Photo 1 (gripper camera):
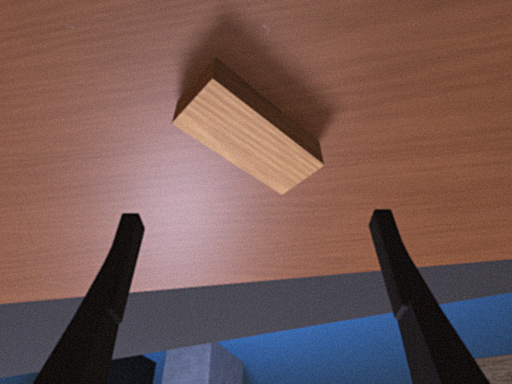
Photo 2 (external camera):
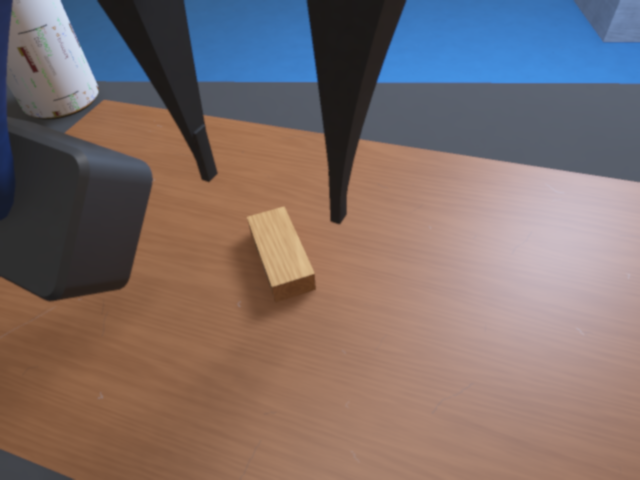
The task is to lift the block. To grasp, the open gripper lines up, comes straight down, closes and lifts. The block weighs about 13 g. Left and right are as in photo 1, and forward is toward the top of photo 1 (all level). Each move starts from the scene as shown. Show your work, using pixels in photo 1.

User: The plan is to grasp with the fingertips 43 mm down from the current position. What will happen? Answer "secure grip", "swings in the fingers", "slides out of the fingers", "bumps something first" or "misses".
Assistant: Open fingertips: (164, 137) and (346, 134)
Their height above the table: 7 mm
Way in: clear.
The fingers overlap it by 8 mm from their tips.
Width at the pads: 43 mm
Once gripped, the pads press on it about 15° from head-on.
Weight: about 13 g
Center of mass: (252, 133), 3 mm horizontally from the middle of where it's gripped
The pads can hold that.
Answer: secure grip

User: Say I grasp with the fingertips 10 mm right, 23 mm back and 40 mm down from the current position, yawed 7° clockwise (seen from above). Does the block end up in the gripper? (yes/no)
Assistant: Open fingertips: (194, 175) and (356, 187)
Their height above the table: 10 mm
Way in: clear.
The fingers overlap it by 5 mm from their tips.
They meet a corner or a slope.
That's too steep for friction to hold.
Answer: no

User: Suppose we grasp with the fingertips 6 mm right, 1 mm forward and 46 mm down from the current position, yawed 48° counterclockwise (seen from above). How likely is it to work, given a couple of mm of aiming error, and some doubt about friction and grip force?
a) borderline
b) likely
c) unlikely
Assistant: Open fingertips: (216, 177) and (342, 66)
Their height above the table: 4 mm
Way in: clear.
The fingers overlap it by 11 mm from their tips.
Width at the pads: 24 mm
Once gripped, the pads press on it head-on.
Weight: about 13 g
Center of mass: (252, 133), 6 mm horizontally from the middle of where it's gripped
The pads can hold that.
Answer: b

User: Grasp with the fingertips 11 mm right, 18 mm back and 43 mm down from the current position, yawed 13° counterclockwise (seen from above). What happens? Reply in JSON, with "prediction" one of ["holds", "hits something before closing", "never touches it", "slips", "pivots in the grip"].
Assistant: Open fingertips: (200, 183) and (364, 154)
Their height above the table: 8 mm
Way in: clear.
The fingers overlap it by 7 mm from their tips.
They meet a corner or a slope.
That's too steep for friction to hold.
Answer: {"prediction": "slips"}

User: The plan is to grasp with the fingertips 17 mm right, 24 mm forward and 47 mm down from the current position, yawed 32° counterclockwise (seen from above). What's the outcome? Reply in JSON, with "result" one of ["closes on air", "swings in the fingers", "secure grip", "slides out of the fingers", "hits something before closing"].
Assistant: Open fingertips: (220, 123) and (402, 21)
Their height above the table: 3 mm
Way in: a finger hits the block at (201, 140).
Answer: {"result": "hits something before closing"}
